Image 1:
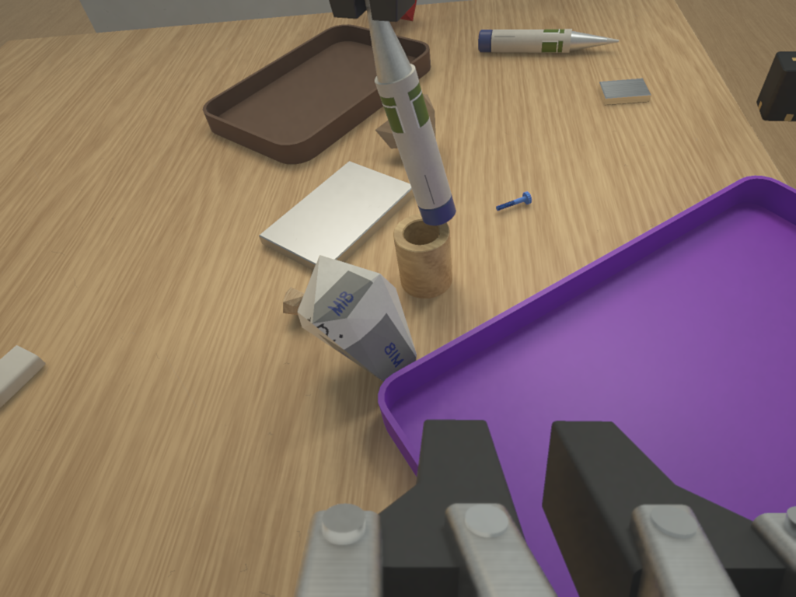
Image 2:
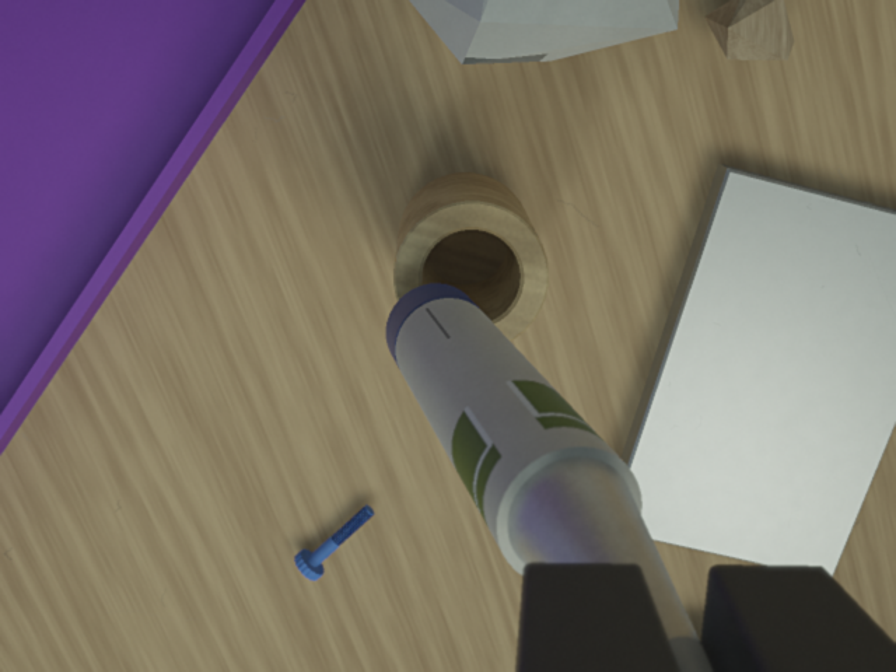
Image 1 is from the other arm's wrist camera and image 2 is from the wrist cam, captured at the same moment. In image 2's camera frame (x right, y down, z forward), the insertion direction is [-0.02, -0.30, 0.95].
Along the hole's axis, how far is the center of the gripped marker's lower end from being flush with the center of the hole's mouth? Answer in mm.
5 mm

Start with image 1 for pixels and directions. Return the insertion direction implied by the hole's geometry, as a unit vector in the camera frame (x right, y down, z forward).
[0.11, 0.65, 0.75]

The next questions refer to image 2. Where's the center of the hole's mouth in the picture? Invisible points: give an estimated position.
x=471, y=278

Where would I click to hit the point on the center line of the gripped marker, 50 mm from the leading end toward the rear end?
x=518, y=445

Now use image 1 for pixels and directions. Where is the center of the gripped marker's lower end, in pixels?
x=439, y=215

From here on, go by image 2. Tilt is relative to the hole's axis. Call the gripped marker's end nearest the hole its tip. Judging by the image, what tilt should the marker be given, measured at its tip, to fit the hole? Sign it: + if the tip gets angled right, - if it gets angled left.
12°

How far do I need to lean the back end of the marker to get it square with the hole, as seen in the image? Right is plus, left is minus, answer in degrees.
-12°

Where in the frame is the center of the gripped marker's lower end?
x=432, y=328

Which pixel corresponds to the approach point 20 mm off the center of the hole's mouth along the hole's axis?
x=476, y=311

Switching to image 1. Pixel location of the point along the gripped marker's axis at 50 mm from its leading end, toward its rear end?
x=409, y=119

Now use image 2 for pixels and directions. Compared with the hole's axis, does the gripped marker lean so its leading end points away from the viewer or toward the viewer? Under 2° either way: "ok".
ok

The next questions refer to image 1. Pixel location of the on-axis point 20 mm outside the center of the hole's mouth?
x=417, y=198

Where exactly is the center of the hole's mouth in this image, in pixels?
x=421, y=231

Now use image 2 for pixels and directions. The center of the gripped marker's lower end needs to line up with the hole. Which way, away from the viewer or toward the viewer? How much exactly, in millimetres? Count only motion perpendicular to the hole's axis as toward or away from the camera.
toward, 7 mm

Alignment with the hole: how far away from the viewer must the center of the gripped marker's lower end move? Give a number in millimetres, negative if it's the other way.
-7

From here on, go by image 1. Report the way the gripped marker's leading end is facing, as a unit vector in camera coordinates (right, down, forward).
[0.30, 0.69, 0.66]

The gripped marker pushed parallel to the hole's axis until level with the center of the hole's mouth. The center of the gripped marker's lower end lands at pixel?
x=440, y=224

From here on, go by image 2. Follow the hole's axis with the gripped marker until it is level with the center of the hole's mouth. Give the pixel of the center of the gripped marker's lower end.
x=431, y=319

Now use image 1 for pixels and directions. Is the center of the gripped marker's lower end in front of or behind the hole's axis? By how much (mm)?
behind, 4 mm
